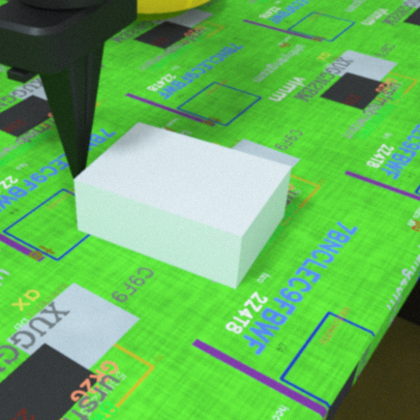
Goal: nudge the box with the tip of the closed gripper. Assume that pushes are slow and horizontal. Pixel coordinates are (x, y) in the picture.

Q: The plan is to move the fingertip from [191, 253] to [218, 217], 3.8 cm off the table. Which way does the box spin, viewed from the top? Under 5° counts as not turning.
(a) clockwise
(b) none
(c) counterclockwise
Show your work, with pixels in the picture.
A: In the picture, it goes mostly up.
The center of mass is at [183, 198]. Projected to the push's height, it's at [183, 179].
The push's line passes right of the center of mass.
Pushing up, right of the center of mass, turns it counterclockwise.
Answer: c
